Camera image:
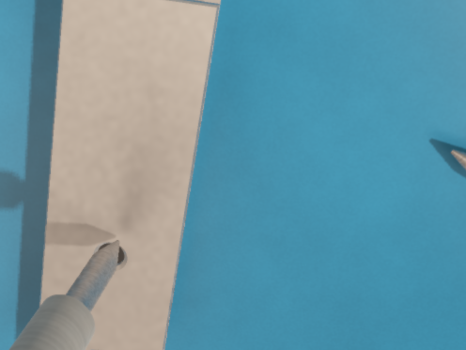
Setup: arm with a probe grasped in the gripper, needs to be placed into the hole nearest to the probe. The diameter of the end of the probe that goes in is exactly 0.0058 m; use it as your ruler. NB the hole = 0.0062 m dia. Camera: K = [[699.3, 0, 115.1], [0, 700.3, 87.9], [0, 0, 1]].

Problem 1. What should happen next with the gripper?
Swing the probe's back end 9.1 degrees right, pivoting on its leading end. Move the probe 0.6 mm left and 6.0 mm away from the camera. Then guide it straight in.
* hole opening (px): (110, 256)
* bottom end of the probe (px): (117, 241)
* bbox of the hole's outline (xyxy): [96, 245, 123, 268]
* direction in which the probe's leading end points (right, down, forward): [0.34, -0.32, 0.88]
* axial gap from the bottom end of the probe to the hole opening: 2.1 mm
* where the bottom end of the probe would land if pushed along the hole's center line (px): (119, 236)
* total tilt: 9.3 degrees
